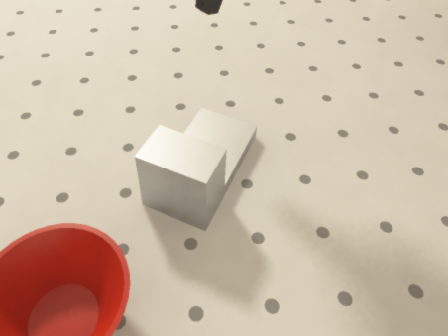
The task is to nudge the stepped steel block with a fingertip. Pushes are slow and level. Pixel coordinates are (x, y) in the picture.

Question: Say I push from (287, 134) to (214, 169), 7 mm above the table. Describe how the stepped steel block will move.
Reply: It slides, and turns counterclockwise by about 25° (seen from above).
